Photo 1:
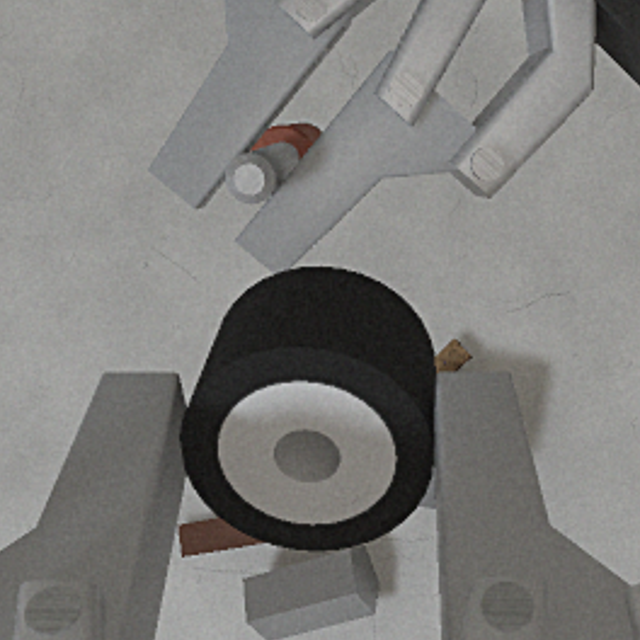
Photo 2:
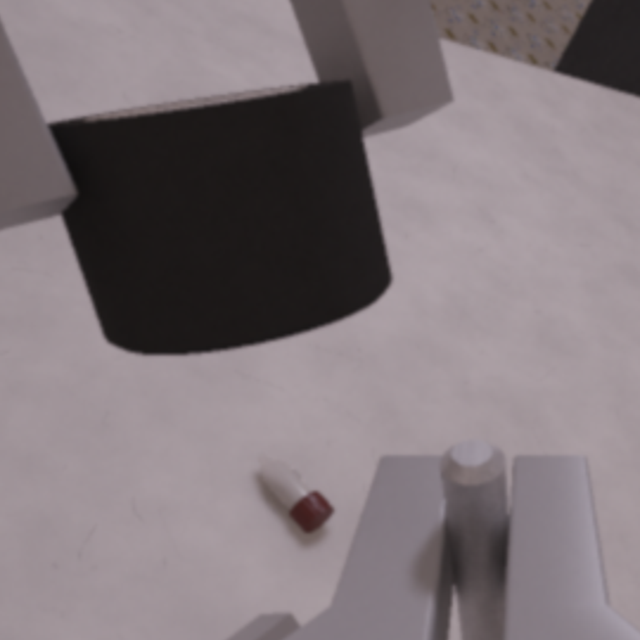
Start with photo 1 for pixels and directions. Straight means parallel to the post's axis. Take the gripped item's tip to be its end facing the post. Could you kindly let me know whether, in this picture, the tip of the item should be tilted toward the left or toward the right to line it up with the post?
The tip should be tilted toward the left.
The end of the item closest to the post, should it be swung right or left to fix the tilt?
It should be swung left.
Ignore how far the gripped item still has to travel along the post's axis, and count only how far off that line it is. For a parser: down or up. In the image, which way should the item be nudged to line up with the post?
up
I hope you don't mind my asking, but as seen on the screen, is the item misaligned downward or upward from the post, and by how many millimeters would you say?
Downward, 22.4 mm
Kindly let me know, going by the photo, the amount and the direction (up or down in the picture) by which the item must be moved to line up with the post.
Up, 22.4 mm
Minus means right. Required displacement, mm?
9.5 mm
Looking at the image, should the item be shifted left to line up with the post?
Yes
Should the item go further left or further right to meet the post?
left
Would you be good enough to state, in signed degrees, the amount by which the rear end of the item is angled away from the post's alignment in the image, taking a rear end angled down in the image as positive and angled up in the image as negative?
+17°
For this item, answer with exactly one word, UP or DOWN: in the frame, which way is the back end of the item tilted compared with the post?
DOWN
